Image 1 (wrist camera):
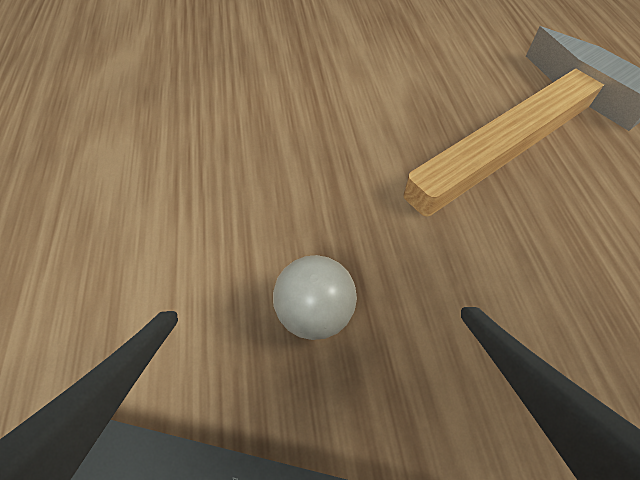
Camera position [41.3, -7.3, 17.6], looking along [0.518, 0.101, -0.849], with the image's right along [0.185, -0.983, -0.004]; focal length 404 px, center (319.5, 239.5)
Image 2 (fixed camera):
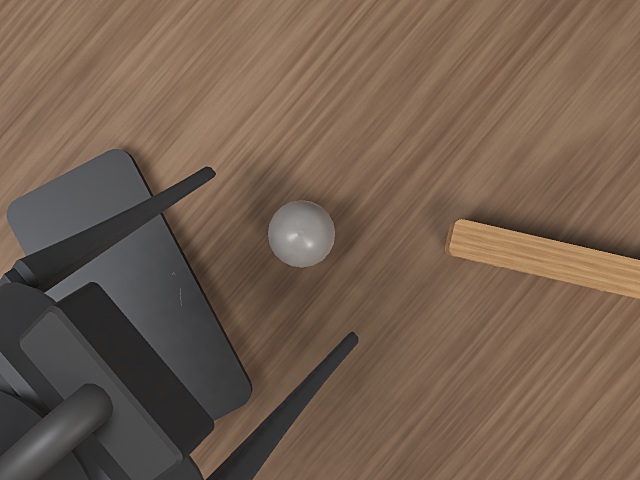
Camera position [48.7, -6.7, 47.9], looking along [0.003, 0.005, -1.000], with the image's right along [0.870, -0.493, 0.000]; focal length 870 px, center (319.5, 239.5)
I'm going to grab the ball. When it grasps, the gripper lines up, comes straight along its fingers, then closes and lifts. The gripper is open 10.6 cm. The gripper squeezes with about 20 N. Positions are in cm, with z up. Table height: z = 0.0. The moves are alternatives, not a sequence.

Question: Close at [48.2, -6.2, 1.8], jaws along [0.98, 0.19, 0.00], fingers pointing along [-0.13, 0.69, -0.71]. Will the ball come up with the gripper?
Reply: Yes.

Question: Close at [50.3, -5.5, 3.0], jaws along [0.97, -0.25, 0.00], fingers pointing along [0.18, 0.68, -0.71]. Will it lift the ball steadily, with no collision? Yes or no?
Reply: No

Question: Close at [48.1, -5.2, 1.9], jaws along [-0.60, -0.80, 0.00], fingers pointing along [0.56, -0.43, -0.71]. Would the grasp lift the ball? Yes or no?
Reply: Yes

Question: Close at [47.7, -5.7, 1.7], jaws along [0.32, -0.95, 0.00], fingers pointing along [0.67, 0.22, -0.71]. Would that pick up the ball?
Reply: Yes

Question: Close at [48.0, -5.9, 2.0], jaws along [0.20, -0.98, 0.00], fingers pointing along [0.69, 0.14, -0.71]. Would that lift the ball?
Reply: Yes.

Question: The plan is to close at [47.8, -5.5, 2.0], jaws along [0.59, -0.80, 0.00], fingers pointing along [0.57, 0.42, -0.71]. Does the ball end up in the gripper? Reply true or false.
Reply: true

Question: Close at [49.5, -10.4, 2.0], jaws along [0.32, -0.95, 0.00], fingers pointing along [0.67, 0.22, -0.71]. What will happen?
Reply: A finger hits the ball on the way in.

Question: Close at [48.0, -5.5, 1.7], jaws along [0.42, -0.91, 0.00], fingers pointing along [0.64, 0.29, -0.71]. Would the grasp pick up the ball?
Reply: Yes.
